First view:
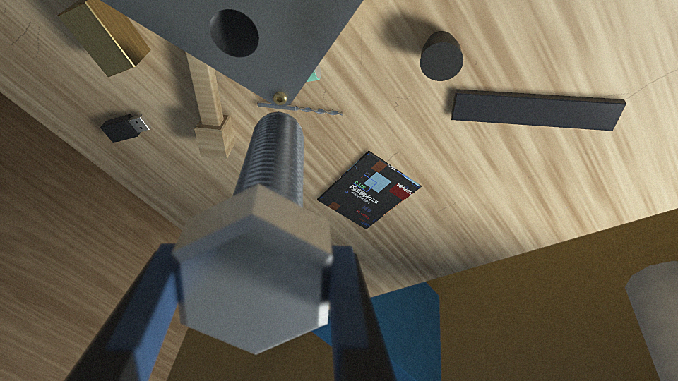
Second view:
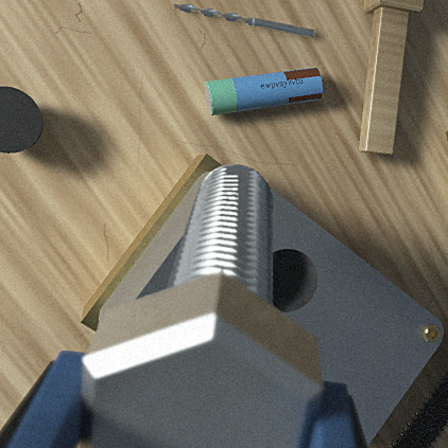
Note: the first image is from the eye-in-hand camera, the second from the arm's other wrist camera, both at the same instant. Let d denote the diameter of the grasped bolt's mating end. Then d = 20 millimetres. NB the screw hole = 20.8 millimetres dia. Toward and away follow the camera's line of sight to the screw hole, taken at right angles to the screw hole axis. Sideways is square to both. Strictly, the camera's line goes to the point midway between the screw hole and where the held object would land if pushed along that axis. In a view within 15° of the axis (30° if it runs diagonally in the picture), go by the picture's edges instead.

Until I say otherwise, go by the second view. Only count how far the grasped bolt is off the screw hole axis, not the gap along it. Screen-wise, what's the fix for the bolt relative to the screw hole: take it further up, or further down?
Take it further down on the screen.
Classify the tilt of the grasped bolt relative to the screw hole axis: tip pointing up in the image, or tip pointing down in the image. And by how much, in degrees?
Up, 17 deg
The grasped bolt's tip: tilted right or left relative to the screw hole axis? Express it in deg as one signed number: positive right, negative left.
13
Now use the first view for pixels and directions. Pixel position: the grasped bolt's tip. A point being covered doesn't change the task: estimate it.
[278, 135]
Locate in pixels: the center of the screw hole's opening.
[234, 34]
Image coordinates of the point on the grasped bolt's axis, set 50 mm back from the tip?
[269, 191]
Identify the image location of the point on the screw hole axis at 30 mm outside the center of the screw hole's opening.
[209, 70]
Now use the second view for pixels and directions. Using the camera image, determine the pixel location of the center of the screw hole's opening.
[287, 280]
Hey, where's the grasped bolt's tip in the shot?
[235, 198]
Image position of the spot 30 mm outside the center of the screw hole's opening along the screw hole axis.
[313, 296]
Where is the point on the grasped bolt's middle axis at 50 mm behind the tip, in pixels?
[222, 281]
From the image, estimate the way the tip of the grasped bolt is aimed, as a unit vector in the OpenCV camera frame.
[-0.07, -0.44, 0.90]
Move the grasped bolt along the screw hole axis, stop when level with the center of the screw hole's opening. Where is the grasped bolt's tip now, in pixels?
[217, 195]
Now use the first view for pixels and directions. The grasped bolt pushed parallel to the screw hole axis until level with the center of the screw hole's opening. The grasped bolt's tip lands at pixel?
[295, 92]
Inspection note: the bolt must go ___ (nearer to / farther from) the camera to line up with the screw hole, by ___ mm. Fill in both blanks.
Nearer to, 10 mm
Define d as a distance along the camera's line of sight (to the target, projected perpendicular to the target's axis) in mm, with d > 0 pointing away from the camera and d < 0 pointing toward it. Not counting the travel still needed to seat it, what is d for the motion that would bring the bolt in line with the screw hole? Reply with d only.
-10
